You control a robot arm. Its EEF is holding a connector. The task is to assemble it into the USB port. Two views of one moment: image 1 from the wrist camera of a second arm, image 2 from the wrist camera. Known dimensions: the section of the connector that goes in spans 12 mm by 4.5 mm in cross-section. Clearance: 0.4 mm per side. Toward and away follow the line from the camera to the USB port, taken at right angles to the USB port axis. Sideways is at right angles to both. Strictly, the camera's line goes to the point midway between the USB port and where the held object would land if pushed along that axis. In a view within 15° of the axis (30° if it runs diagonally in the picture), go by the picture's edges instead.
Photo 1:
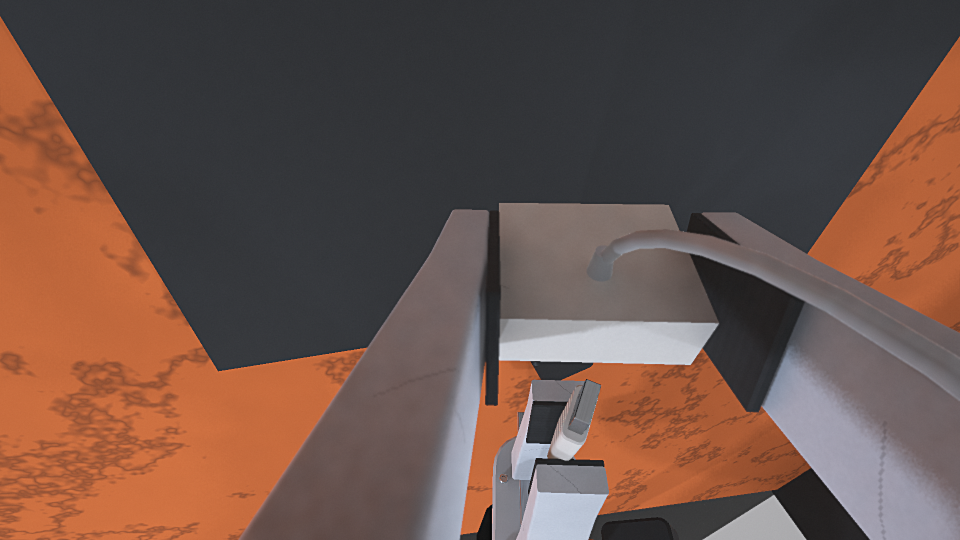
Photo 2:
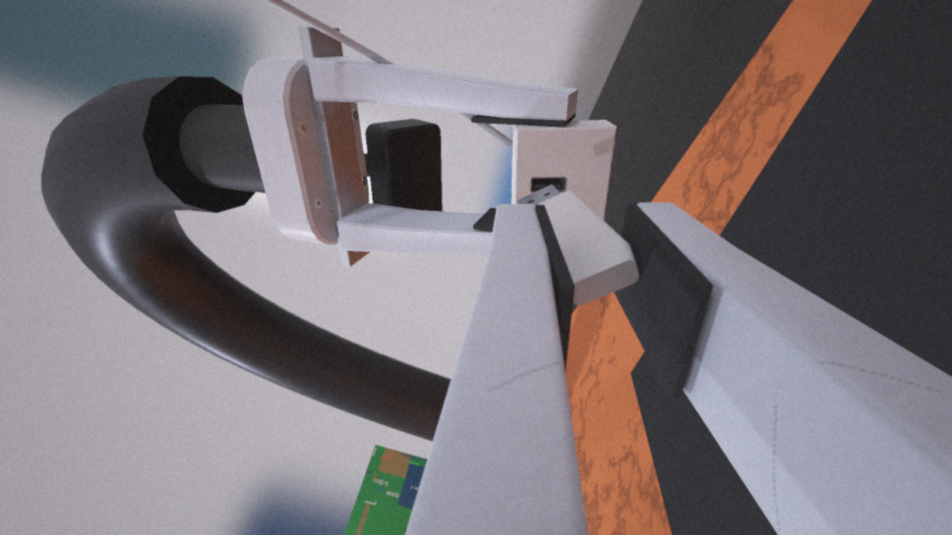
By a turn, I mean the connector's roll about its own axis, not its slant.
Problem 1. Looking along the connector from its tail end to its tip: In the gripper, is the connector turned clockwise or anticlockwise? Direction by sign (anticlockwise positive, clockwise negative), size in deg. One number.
22
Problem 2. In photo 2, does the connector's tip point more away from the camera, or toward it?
away
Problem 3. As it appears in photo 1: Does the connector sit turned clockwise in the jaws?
yes
